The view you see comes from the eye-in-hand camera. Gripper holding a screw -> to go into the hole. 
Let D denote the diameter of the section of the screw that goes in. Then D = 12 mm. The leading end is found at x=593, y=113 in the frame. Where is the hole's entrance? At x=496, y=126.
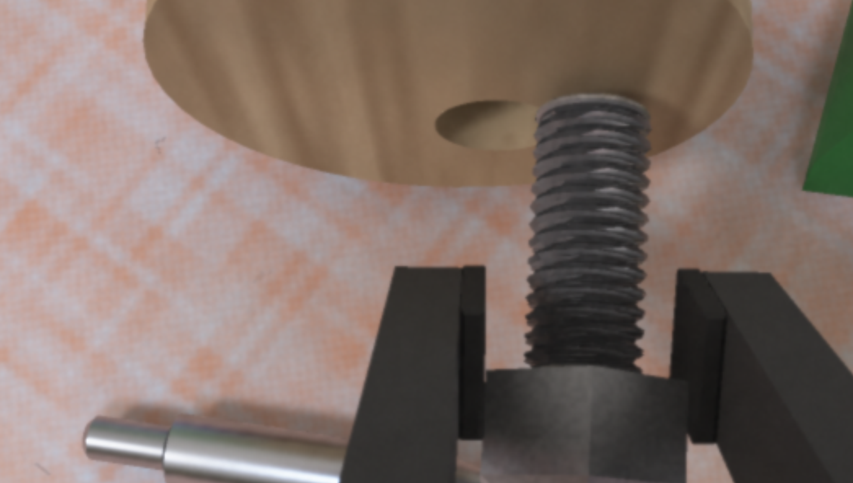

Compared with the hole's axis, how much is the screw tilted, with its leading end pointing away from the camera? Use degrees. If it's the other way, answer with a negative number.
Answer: -2.6
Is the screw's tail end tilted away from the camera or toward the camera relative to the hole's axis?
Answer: Away
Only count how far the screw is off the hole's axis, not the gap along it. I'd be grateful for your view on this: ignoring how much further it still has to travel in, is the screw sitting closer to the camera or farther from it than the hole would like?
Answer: closer
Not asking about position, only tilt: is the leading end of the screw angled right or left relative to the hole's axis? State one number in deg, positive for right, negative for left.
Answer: 2.5
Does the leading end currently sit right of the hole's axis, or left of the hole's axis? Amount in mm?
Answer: Right, 10.2 mm
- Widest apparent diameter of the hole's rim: 123 px
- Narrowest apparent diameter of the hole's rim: 50 px
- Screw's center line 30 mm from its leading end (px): x=581, y=406
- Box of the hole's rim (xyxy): [434, 100, 557, 150]
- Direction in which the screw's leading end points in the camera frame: [0.06, -0.98, 0.20]
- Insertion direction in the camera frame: [0.02, -0.97, 0.25]
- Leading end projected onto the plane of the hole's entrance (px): x=593, y=96
